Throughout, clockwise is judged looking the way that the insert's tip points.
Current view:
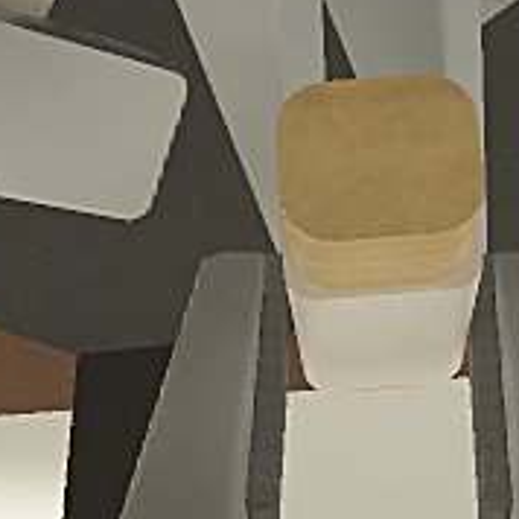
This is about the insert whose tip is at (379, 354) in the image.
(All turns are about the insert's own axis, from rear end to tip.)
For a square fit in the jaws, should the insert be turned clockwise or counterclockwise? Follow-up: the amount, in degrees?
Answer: 5° clockwise
